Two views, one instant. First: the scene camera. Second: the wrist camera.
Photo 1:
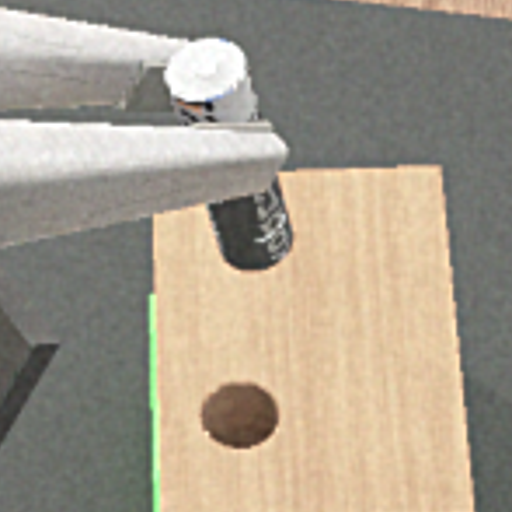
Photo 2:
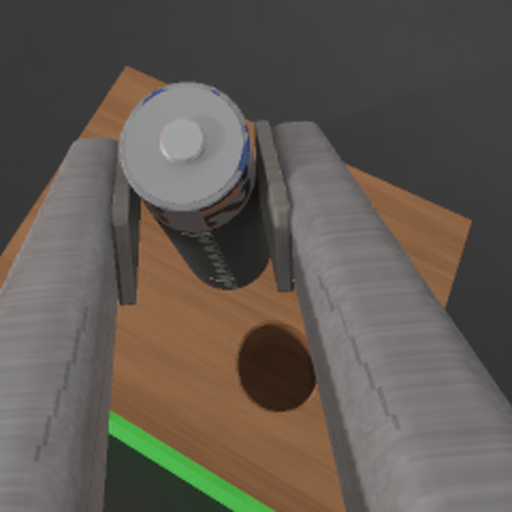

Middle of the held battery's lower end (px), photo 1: x=256, y=242
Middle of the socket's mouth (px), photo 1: x=240, y=414
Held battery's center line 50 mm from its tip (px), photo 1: x=205, y=68
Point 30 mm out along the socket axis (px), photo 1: x=240, y=323
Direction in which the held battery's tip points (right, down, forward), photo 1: [0.15, 0.64, 0.75]
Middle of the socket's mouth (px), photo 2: x=278, y=365
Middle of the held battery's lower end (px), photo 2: x=228, y=241
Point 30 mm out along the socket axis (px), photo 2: x=285, y=316
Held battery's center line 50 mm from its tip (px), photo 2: x=183, y=142
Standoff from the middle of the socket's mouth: 39 mm
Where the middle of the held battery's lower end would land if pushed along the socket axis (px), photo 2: x=229, y=315
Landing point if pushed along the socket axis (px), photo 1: x=257, y=362

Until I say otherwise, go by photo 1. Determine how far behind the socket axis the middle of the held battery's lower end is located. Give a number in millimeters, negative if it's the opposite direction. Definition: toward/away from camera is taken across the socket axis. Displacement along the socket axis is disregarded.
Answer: 12

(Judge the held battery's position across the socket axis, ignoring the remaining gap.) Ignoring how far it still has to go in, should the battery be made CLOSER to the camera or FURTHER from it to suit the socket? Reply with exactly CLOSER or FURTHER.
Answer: CLOSER

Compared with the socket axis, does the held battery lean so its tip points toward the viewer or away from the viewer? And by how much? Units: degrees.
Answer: Toward, 1°

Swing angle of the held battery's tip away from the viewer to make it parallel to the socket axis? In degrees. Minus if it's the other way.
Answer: 1

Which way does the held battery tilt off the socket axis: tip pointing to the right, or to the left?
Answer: Right

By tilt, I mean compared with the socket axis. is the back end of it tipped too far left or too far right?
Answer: left
